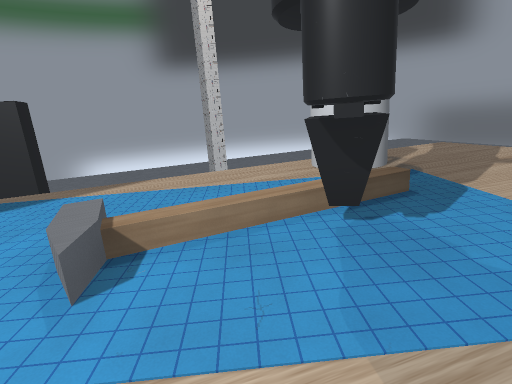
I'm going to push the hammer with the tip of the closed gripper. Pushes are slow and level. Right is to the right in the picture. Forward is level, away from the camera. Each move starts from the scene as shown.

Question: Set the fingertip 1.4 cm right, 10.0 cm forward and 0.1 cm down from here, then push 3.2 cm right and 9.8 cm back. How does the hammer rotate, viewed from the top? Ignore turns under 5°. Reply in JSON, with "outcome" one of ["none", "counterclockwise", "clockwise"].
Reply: {"outcome": "clockwise"}

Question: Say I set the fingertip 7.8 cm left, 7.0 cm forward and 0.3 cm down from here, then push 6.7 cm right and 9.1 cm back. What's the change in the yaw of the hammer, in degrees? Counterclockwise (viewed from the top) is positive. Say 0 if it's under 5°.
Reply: -32

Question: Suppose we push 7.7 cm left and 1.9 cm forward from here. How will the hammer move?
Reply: It slides, and turns counterclockwise by about 20° (seen from above).
